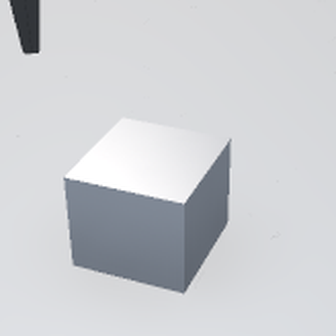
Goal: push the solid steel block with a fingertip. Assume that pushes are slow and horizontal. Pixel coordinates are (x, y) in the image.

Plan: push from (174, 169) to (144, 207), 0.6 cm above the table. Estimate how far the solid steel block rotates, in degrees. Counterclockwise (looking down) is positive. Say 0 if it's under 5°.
13
